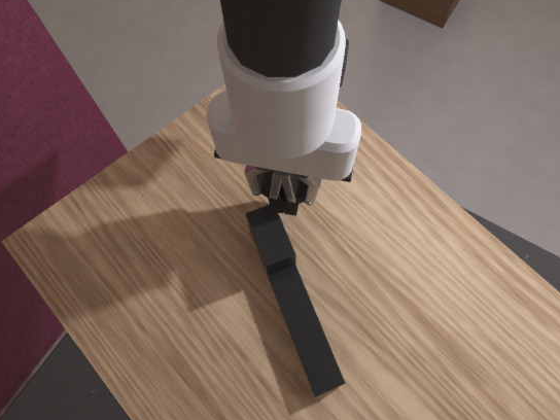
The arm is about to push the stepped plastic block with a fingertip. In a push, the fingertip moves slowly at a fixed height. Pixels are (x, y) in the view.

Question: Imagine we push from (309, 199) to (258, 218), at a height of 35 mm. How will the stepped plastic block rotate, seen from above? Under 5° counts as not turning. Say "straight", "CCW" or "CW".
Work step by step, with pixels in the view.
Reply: In the view, it goes mostly left.
The center of mass is at (285, 278). Projected to the push's height, it's at (285, 273).
The push's line passes above the center of mass.
Pushing left, above the center of mass, turns it counterclockwise.
Answer: CCW
